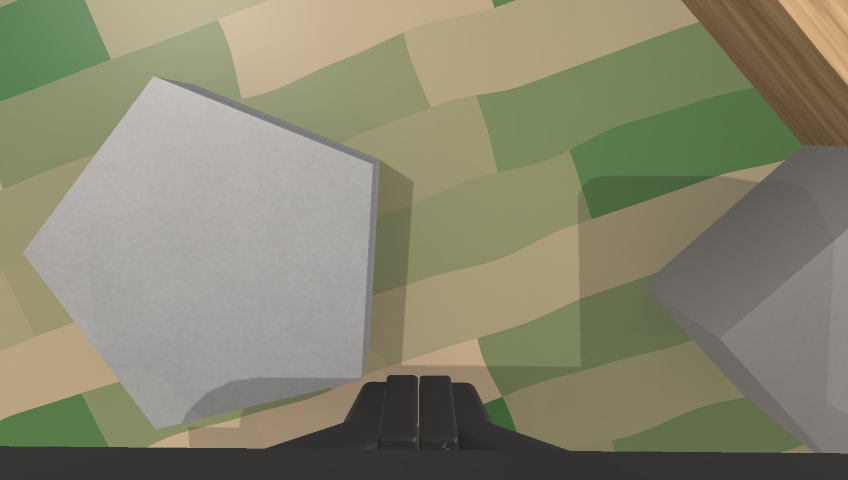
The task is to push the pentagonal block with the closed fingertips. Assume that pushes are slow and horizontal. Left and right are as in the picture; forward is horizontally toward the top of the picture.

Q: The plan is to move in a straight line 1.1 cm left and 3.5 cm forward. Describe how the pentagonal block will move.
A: It slides, and turns counterclockwise by about 40° (seen from above).

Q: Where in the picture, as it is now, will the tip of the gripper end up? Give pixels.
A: (355, 252)

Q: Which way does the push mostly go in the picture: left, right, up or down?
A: up

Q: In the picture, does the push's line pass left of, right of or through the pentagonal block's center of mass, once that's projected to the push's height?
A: Right of it

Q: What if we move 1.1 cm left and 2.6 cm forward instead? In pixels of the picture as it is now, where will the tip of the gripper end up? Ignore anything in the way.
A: (357, 303)
